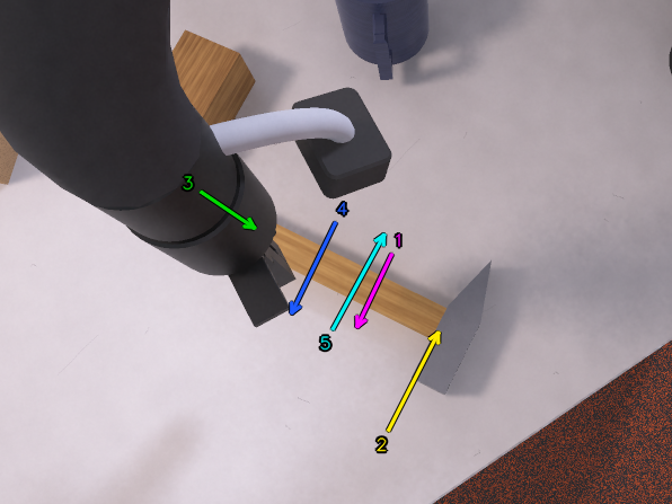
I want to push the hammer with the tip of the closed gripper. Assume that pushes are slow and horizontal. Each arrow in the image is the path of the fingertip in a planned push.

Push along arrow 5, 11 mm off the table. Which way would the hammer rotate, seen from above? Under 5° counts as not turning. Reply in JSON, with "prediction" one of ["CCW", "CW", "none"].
{"prediction": "CW"}
